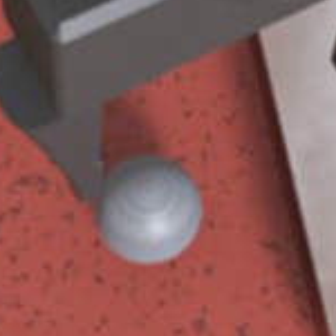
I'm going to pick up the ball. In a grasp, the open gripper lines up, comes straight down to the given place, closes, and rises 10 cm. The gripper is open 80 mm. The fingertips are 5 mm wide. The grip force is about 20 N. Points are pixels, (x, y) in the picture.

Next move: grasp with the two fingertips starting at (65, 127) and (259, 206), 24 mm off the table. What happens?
It slips out as the fingers close.
